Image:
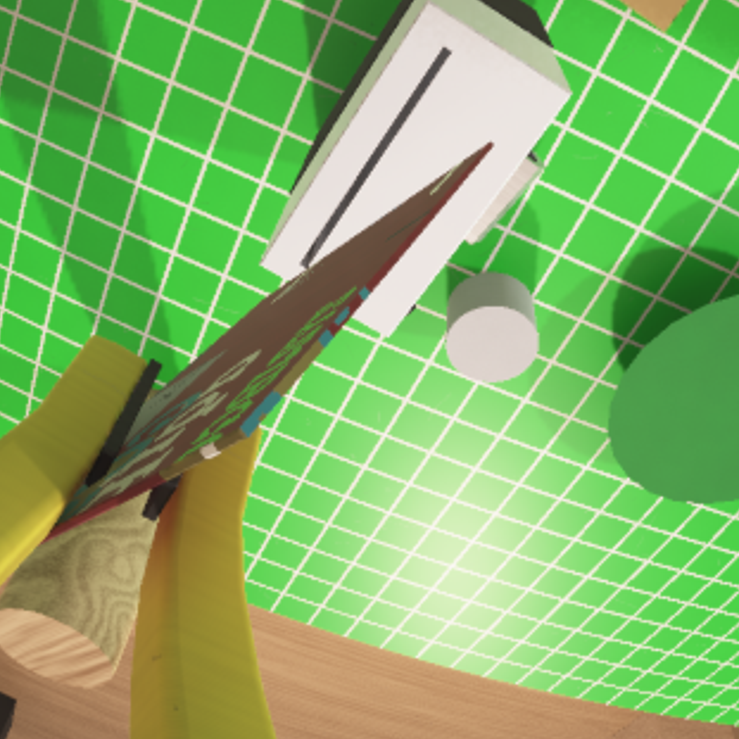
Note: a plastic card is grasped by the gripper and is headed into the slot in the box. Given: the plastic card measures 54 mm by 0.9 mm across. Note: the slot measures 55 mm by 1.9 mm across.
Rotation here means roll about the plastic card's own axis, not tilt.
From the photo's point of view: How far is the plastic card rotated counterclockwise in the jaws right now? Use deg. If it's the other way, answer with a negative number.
-18

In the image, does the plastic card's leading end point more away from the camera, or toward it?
Away
